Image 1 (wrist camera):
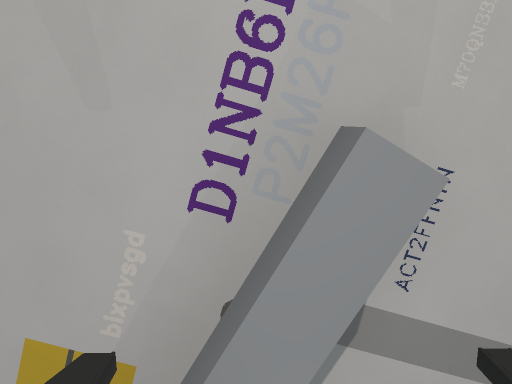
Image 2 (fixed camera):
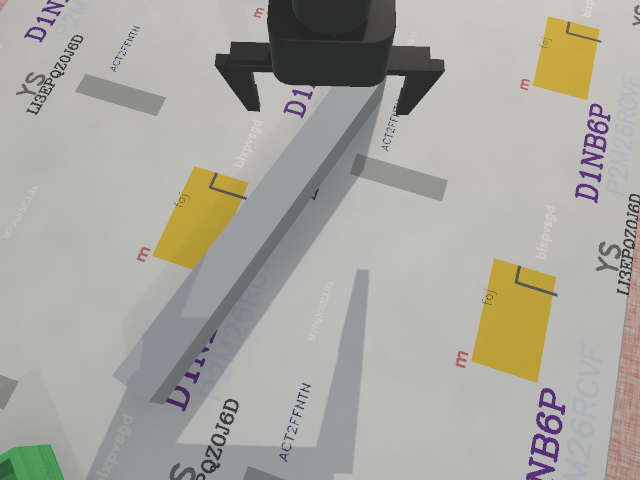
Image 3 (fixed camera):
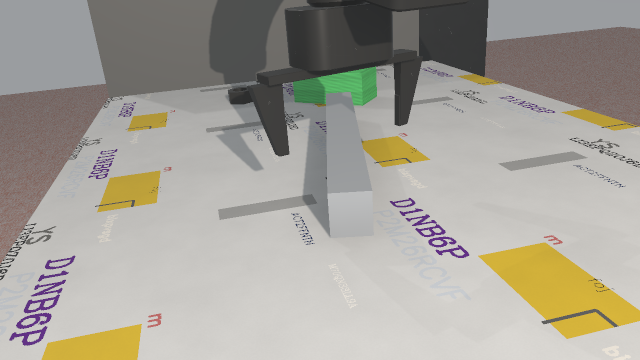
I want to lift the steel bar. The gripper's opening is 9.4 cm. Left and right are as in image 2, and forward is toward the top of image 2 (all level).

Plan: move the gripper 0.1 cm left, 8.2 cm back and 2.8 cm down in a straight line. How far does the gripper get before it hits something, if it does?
About 5.1 cm
